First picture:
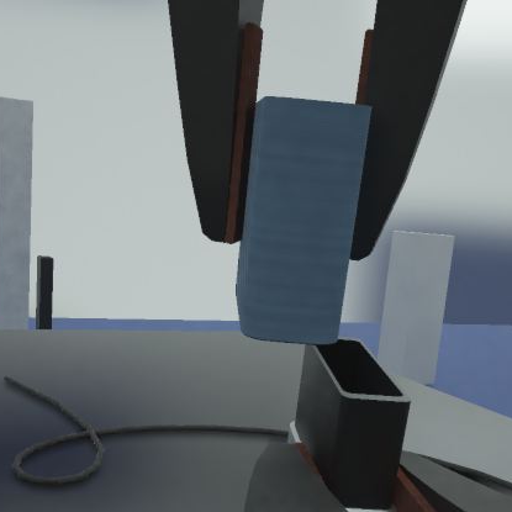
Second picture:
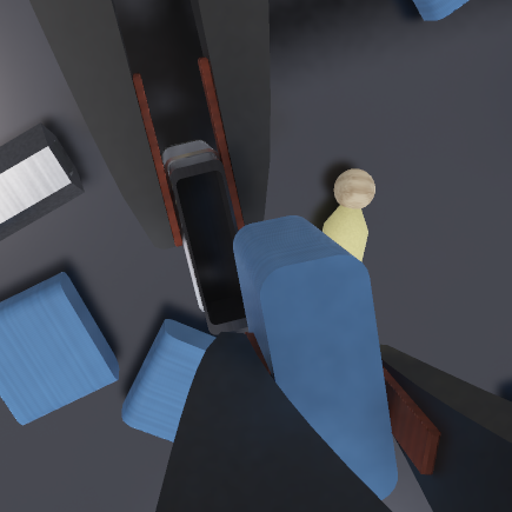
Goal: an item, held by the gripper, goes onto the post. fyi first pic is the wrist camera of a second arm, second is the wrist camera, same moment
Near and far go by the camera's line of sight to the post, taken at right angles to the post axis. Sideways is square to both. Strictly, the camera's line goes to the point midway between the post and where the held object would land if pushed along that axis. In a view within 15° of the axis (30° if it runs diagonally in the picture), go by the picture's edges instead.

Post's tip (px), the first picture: (352, 363)
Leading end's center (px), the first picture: (280, 313)
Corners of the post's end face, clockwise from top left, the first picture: (305, 333), (359, 337), (413, 402), (343, 397)
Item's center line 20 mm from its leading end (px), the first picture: (294, 194)
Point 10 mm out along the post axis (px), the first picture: (362, 300)
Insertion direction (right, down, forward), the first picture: [-0.09, 0.95, 0.31]
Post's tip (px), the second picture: (215, 249)
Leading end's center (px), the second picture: (287, 317)
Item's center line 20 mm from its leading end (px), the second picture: (310, 355)
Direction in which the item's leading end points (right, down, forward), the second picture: [-0.07, -0.24, 0.97]
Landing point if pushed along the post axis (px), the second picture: (283, 312)
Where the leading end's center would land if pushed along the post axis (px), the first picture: (278, 333)

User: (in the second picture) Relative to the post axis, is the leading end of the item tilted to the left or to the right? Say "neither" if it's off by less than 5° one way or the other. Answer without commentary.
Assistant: neither

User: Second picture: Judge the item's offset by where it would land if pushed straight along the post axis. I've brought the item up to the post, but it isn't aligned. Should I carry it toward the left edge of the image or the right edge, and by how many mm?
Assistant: The left edge, 5.7 mm

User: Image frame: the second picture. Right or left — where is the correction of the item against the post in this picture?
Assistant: Left

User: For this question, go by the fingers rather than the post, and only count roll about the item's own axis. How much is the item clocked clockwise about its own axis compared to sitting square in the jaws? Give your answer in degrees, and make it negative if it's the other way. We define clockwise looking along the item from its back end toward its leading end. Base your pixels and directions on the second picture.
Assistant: -17

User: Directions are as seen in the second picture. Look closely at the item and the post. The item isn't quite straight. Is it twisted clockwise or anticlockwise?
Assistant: clockwise

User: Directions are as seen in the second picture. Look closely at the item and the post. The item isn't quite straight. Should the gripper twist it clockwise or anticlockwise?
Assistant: anticlockwise

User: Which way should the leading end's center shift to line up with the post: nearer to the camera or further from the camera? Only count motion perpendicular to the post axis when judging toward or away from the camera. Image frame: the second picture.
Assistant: Nearer

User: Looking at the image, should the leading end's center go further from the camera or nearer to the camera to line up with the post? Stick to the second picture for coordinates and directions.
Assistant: Nearer

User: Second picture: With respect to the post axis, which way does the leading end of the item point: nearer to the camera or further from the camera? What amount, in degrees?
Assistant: 0°
